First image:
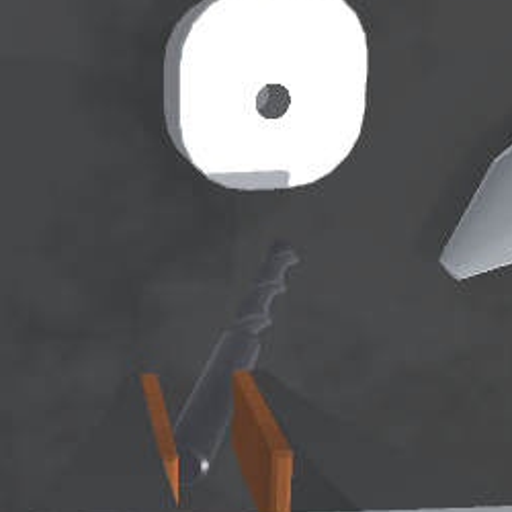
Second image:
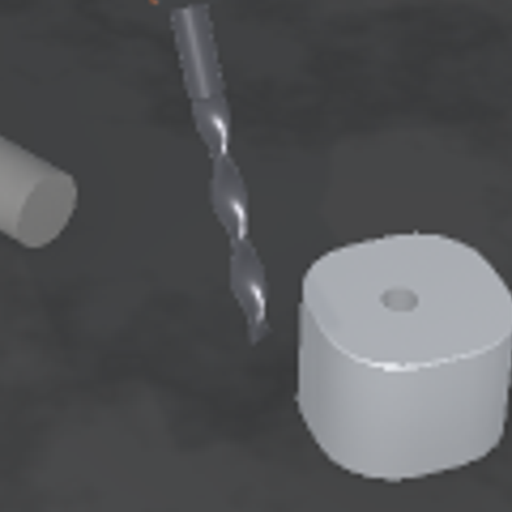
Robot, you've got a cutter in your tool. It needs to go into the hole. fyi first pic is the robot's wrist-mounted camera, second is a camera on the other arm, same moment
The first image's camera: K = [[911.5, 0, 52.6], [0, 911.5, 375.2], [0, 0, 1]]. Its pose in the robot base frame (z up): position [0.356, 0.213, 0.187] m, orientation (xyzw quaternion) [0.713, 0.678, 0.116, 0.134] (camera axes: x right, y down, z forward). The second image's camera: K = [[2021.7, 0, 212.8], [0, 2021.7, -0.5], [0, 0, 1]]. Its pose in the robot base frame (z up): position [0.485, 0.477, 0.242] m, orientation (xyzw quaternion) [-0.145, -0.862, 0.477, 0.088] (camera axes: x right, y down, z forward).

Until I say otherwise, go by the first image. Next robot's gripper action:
Swing the cutter's rear end 20° to the right and 7° toward the top of the picture, pivoting on its leading end. Shift the cutter 3.9 mm to the left and 25.4 mm toward the top of the picture. Then slide it straight in.
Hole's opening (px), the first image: (272, 101)
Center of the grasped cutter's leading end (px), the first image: (285, 251)
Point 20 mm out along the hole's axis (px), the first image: (300, 110)
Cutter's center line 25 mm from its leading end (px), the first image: (260, 303)
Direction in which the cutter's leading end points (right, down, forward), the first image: [0.36, -0.44, 0.82]
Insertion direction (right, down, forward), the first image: [0.02, -0.35, 0.94]
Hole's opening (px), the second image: (399, 299)
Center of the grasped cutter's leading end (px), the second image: (259, 335)
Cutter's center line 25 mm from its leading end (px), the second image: (227, 189)
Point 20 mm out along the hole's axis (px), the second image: (407, 203)
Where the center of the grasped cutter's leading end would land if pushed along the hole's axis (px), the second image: (259, 343)
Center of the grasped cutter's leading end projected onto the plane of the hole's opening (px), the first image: (282, 248)
